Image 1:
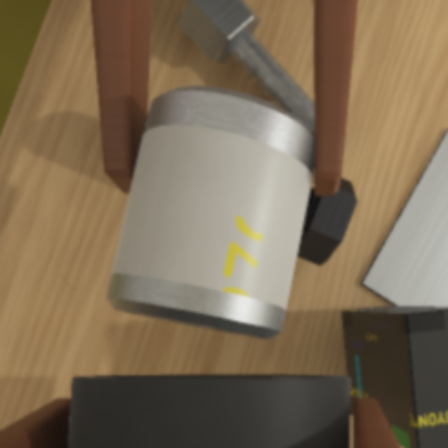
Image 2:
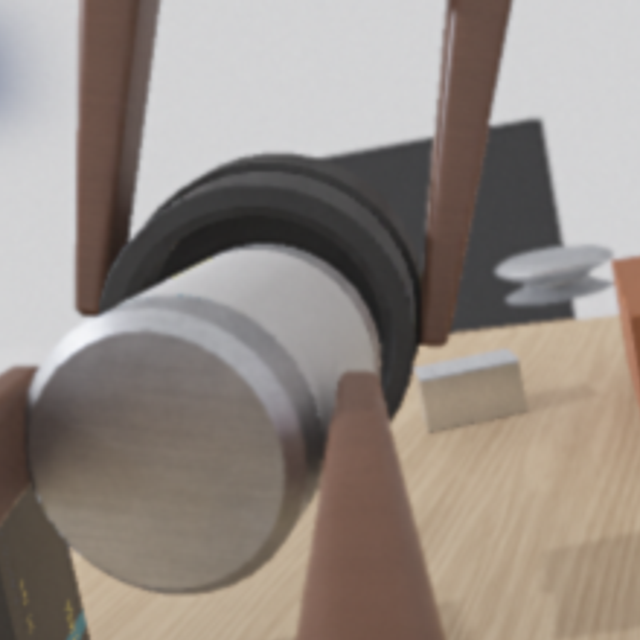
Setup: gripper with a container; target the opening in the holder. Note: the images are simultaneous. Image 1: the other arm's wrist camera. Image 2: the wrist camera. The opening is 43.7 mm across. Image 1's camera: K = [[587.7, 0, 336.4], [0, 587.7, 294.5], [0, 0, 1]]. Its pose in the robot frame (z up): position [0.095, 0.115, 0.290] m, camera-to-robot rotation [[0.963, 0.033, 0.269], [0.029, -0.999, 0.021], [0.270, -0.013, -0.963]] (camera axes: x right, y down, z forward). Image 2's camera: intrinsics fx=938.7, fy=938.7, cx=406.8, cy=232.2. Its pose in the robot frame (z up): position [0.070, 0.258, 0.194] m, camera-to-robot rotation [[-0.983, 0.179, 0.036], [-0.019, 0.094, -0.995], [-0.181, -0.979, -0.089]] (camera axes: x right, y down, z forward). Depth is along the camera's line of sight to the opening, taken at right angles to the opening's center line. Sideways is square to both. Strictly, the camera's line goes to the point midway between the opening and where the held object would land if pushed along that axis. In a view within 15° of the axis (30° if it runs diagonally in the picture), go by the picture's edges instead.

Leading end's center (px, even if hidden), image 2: (275, 350)
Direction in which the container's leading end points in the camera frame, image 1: [-0.18, 0.98, -0.11]
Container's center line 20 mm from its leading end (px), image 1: (214, 231)
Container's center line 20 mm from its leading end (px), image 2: (229, 392)
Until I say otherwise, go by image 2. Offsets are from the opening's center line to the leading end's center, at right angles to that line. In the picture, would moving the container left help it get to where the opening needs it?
Yes
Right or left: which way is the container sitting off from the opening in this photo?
right
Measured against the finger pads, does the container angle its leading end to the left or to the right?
Right
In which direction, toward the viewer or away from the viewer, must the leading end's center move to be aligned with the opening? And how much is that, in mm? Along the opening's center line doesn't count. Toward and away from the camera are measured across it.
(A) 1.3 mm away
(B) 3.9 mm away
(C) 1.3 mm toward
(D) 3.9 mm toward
B
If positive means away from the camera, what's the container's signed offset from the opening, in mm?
-3.9 mm
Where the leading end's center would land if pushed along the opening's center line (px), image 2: (283, 331)
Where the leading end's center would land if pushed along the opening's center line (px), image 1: (192, 376)
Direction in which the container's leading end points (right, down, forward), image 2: [0.18, -0.17, 0.97]
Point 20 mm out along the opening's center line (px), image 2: (235, 384)
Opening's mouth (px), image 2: (256, 343)
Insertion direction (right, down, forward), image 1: [0.00, 0.99, -0.12]
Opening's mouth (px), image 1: (217, 375)
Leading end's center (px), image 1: (194, 325)
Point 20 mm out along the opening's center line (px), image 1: (219, 280)
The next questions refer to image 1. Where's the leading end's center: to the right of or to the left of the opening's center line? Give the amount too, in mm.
4.9 mm left
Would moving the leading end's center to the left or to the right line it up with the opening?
Right
